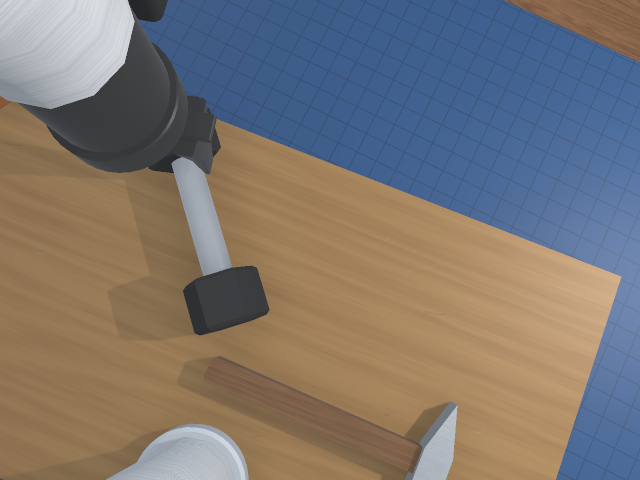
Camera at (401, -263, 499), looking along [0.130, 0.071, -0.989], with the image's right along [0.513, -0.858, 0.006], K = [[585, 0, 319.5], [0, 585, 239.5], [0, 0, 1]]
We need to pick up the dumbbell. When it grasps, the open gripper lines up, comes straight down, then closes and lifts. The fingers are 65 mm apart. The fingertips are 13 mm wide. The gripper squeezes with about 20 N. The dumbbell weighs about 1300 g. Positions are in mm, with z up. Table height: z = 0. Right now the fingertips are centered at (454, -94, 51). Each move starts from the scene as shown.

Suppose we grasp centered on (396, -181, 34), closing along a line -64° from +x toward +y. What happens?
It slips out of the fingers as they lift.

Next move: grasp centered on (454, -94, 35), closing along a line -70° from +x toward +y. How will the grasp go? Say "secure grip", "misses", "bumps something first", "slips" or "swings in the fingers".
slips
